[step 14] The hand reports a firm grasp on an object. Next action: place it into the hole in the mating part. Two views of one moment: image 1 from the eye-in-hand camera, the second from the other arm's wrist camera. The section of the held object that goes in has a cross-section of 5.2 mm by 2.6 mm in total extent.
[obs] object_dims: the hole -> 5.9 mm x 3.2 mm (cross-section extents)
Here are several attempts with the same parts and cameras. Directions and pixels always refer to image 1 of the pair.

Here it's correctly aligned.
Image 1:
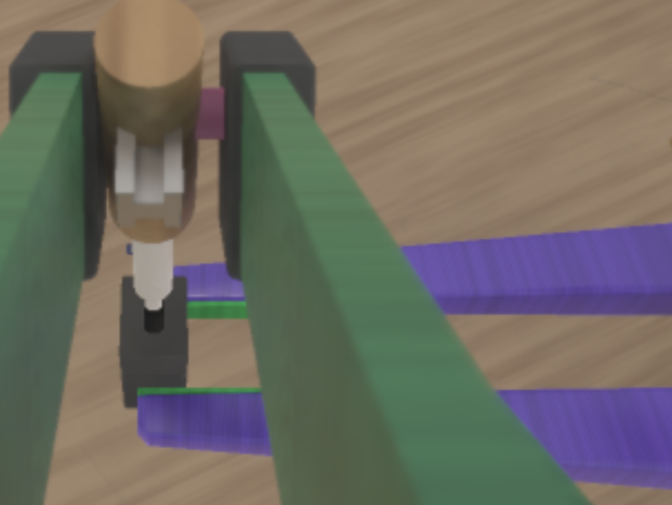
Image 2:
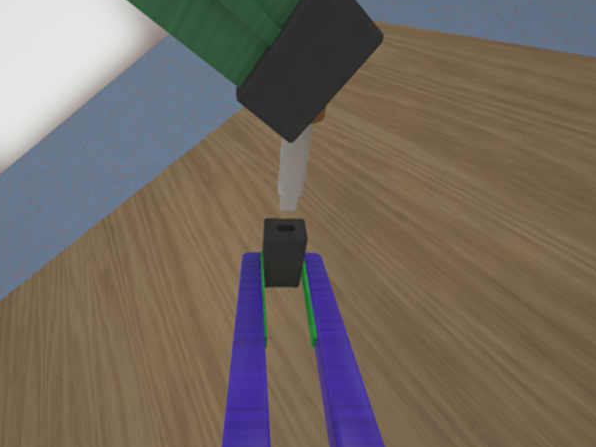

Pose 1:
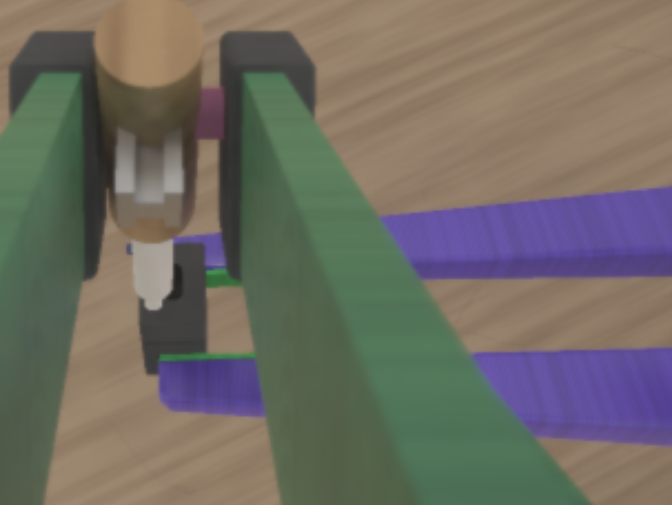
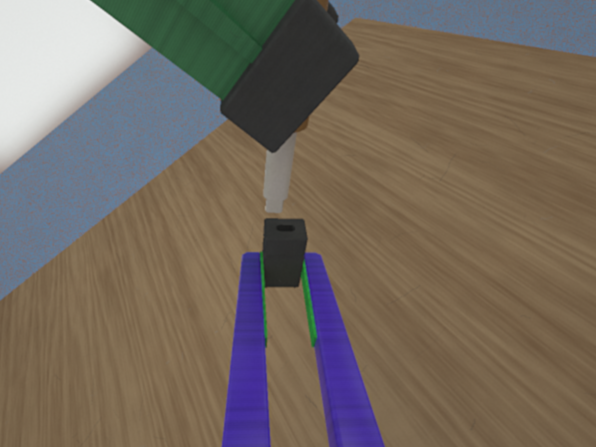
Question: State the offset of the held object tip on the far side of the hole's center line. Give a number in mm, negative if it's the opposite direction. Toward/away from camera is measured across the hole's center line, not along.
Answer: -4
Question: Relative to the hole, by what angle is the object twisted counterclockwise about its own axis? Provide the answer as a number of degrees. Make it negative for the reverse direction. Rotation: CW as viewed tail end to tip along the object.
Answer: 0
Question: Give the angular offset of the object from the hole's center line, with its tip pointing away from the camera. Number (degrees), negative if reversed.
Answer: -1
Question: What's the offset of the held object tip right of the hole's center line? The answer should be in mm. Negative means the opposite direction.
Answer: -3
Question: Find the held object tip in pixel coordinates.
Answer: (153, 293)

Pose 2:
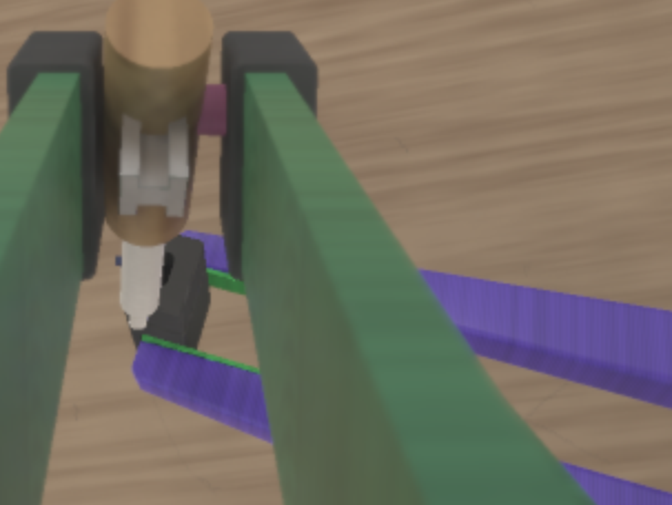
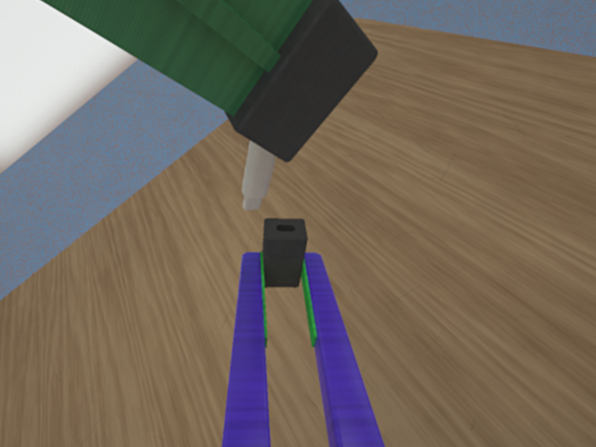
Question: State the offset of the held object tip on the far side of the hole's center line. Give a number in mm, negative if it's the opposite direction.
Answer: -10
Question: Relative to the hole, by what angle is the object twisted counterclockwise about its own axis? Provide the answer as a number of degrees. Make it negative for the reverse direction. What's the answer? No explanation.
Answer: 18
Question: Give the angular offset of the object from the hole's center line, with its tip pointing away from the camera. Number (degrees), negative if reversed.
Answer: -3
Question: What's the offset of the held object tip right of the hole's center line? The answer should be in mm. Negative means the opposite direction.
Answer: -5
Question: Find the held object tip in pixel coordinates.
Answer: (138, 312)
